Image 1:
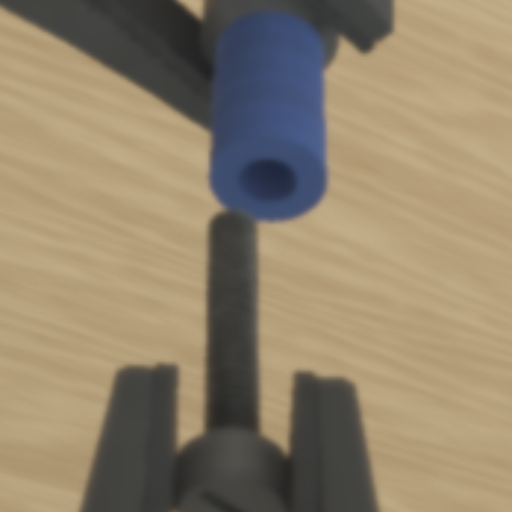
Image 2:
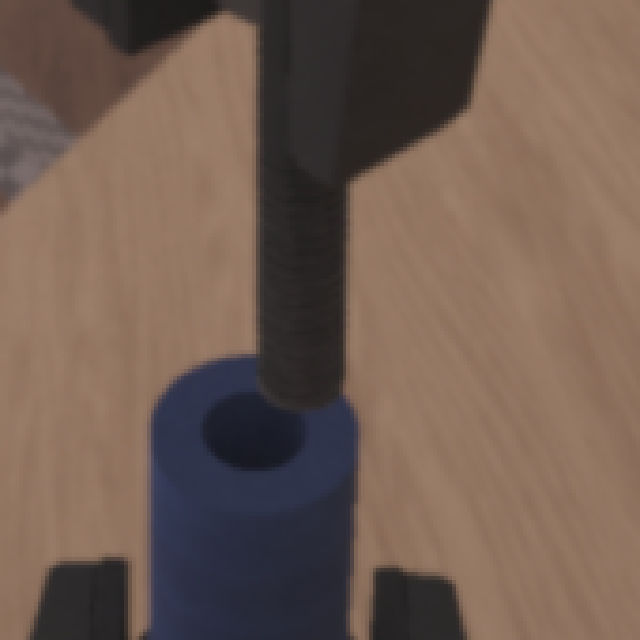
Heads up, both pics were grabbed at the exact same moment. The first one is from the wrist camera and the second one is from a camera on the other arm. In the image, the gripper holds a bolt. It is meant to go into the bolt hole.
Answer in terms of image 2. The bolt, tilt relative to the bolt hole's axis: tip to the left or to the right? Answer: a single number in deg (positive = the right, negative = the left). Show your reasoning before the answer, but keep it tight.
Tip at (301, 382)
10 mm back along its center line: (303, 192)
If it were straight, that would be at (308, 196)
The difference has a component of 5.1 px to the left
At about 24.03 px/mm, that's 5.1 / 24.03 = 0.2 mm
Its back end leans asin(0.2 / 10) = 1° that way, so its tip points to the right
=> 1

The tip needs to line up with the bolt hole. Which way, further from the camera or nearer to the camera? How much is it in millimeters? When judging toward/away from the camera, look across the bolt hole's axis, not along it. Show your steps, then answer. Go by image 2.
Image 2: tip at (301, 382), bolt hole at (254, 430)
Image 1: tip at (232, 225), bolt hole at (267, 180)
Let g be the gap along the axis, d the offset away from image 2's camera, and s the offset to the right in image 2
s ≈ 2.0 mm
In image 2 it looks 2.0 mm out along the axis: 0.71 g + 0.7 d - 0.01 s = 2.0
In image 1 it looks -2.7 mm across the axis (right is positive): 0.7 d - 0.71 s = -2.7
Solving: g = 4.6 mm, d = -1.8 mm
=> 1.8 mm further

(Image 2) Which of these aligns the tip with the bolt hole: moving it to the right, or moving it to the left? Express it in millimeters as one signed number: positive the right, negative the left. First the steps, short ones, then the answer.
Tip at (301, 382), bolt hole at (254, 430)
Gap along the axis ≈ 4.6 mm
Pushed straight in, it lands at (298, 461)
Its miss has a component of 44.8 px to the right
Scale that way ≈ 22.18 px/mm
Offset = 44.8 / 22.18 = 2.0 mm
=> -2.0

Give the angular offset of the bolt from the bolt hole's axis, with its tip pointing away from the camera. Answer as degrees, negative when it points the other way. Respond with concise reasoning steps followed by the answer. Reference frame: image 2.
If it were straight, the bolt would be seen about 47° from end-on
It's seen about 48° from end-on
Its back end leans 48 - 47 = 1° further from the camera, so its tip points nearer to the camera
=> -1
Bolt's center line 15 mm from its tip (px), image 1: (232, 396)
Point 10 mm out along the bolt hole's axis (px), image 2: (258, 253)
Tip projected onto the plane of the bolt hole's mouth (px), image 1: (234, 180)
